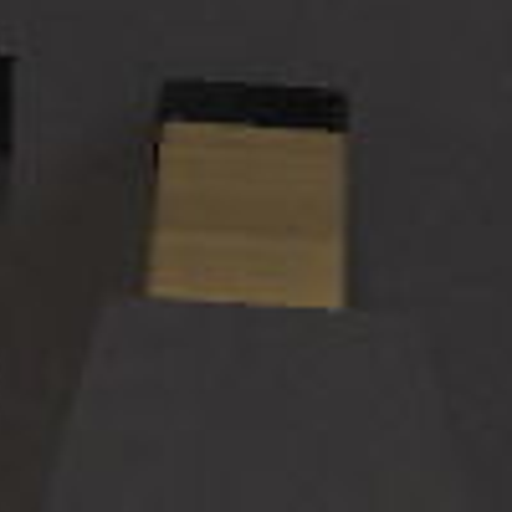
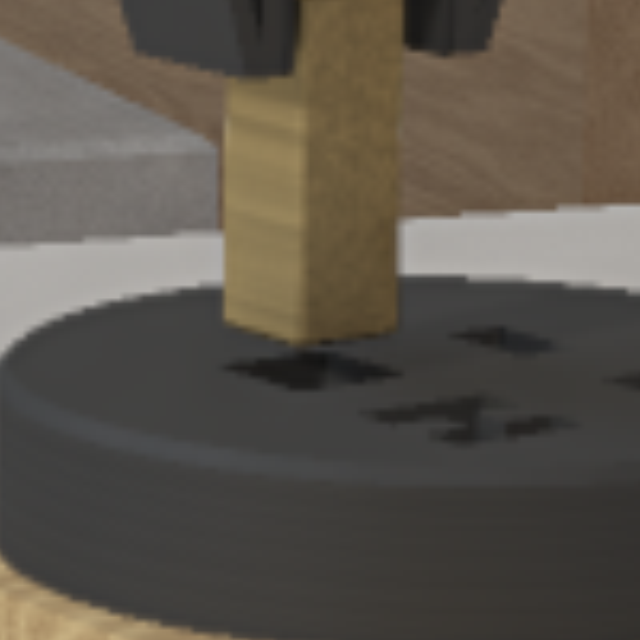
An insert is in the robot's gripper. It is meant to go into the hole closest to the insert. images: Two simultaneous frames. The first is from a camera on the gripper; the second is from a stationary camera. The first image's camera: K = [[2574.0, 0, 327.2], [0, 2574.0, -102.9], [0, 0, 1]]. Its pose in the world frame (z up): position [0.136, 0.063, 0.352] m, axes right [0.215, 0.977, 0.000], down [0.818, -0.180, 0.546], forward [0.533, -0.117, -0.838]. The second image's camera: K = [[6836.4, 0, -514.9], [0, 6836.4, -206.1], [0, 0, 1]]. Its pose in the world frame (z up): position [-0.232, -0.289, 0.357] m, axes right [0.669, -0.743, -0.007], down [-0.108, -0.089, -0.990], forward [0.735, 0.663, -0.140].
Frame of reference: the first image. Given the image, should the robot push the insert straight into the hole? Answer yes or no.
Yes. It's lined up and straight, so slide it straight in.
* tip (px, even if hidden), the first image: (247, 191)
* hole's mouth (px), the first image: (248, 159)
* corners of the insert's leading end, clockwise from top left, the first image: (172, 122), (334, 134), (320, 257), (163, 246)
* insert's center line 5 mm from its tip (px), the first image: (245, 245)
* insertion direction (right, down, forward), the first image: [0.00, -0.55, 0.84]
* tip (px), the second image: (310, 331)
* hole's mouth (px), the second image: (312, 370)
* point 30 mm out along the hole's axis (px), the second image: (316, 19)
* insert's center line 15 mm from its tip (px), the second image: (312, 155)
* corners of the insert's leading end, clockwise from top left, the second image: (229, 327), (320, 314), (391, 335), (299, 348)
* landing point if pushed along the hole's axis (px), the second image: (309, 371)
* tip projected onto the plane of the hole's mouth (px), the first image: (249, 155)
